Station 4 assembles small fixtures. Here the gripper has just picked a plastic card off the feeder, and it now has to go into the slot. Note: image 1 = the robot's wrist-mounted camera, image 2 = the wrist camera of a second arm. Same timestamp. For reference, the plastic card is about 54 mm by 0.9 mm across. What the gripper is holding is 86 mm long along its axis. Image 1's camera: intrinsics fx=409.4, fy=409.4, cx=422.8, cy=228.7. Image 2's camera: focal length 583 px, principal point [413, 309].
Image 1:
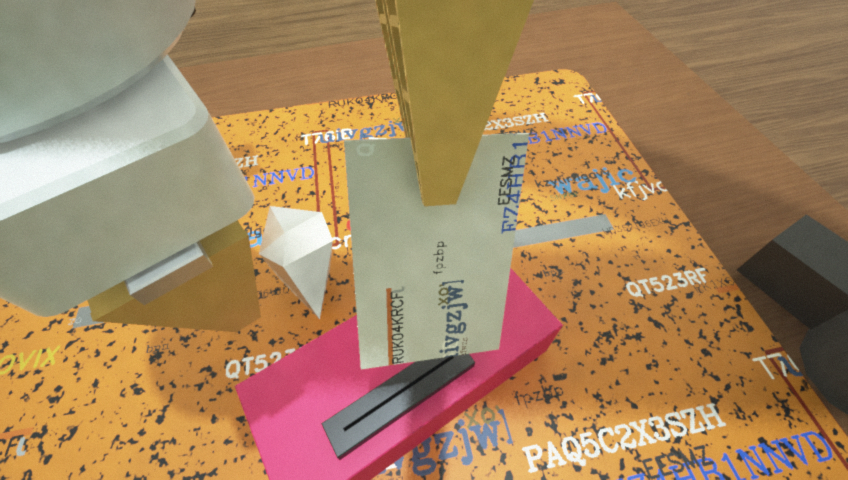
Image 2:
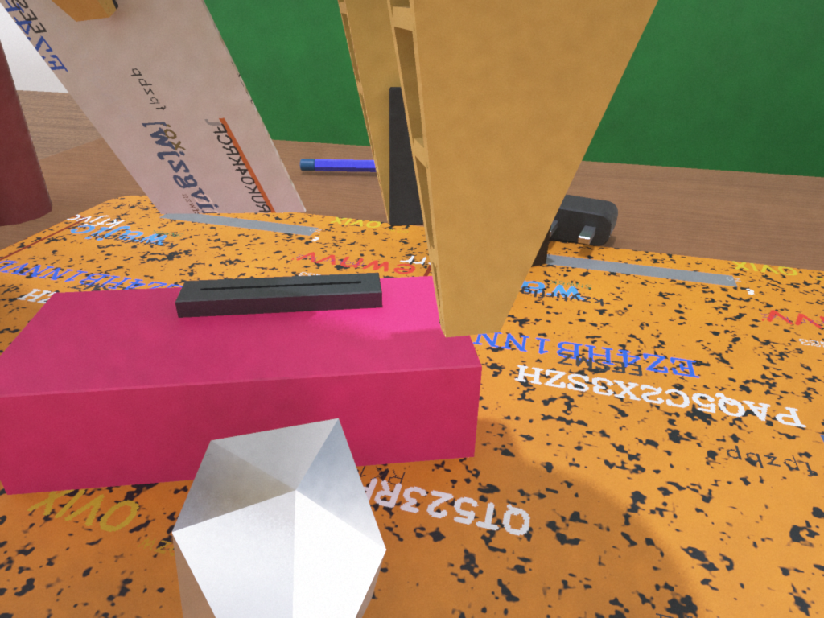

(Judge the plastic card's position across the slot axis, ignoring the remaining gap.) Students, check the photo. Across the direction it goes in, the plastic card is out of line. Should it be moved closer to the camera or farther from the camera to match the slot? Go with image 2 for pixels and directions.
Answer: Closer
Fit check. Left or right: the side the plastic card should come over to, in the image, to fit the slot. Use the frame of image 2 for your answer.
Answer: Right
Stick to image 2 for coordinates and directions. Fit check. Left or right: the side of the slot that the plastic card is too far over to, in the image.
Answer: Left
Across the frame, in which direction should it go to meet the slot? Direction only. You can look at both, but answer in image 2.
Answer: right
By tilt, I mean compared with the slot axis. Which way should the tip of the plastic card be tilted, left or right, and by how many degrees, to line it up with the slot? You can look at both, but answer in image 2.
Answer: Left, 19 degrees
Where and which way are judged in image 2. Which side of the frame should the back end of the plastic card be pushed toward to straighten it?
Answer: Right
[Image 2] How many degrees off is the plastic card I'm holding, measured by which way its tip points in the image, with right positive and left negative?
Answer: 19°
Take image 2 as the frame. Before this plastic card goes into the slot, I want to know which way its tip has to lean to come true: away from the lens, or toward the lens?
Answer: Toward the lens
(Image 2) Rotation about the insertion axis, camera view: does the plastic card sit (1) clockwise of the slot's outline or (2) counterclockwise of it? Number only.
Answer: 1
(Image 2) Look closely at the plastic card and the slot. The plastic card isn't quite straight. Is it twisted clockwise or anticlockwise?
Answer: clockwise
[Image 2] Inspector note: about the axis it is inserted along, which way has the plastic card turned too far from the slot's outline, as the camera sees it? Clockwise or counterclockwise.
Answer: clockwise
